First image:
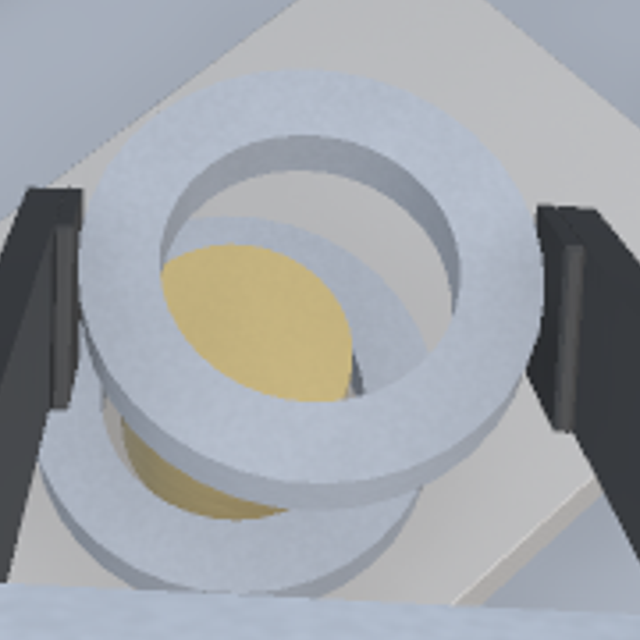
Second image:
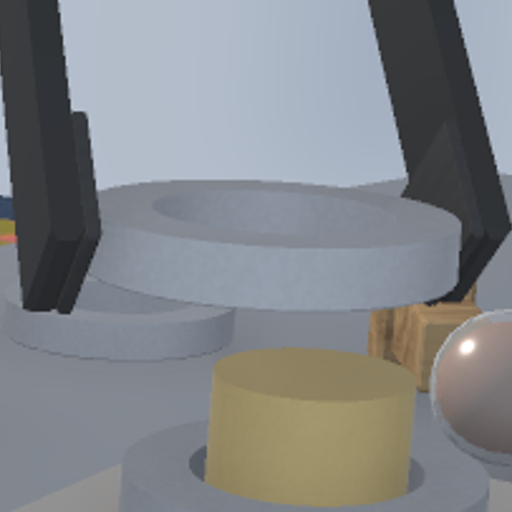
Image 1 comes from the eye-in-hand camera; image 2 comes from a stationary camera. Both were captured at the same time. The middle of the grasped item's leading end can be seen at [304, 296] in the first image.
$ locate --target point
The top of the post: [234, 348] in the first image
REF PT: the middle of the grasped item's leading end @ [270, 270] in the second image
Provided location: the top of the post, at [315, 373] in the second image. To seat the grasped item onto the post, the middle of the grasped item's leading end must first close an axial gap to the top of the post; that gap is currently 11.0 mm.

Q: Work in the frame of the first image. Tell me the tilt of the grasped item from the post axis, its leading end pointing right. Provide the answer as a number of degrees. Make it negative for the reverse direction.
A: -1
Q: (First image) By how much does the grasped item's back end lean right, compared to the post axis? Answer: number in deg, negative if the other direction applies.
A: 1
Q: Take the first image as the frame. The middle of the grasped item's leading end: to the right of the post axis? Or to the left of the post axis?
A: Right
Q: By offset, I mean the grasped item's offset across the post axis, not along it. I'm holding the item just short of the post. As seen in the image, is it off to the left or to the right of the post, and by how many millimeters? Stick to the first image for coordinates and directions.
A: To the right, 6 mm
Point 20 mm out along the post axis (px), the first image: [239, 243]
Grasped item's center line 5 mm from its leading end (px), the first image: [308, 269]
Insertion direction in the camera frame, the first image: [0.05, 0.55, 0.84]
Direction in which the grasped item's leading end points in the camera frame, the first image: [0.04, 0.54, 0.84]
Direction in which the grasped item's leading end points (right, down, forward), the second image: [-0.08, 0.99, 0.10]
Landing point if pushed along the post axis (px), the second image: [262, 374]
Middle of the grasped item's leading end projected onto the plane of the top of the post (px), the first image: [298, 351]
